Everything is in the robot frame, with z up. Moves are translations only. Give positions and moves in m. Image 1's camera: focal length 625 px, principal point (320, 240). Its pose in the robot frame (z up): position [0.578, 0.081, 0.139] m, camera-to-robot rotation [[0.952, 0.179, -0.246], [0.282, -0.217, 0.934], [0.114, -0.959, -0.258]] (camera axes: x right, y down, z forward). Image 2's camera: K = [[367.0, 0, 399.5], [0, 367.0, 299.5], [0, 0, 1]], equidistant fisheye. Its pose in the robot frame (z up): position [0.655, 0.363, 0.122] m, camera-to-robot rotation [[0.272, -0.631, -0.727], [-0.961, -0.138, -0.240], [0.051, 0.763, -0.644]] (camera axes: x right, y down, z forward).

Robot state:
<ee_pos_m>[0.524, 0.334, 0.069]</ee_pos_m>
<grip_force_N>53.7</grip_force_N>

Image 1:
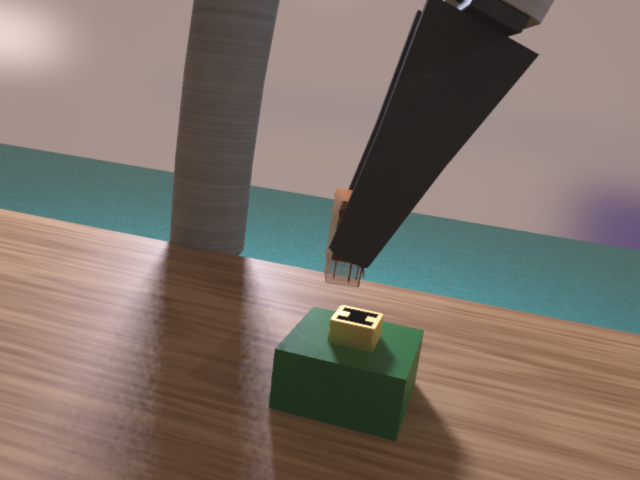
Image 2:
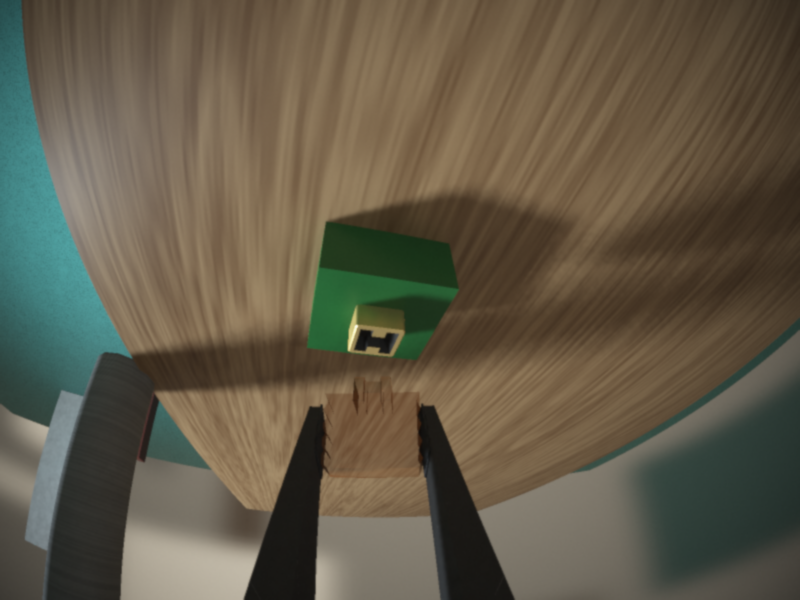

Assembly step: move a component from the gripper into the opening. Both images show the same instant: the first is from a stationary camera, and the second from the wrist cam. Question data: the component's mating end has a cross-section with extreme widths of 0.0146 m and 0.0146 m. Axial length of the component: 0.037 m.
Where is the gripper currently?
[0.524, 0.334, 0.069]
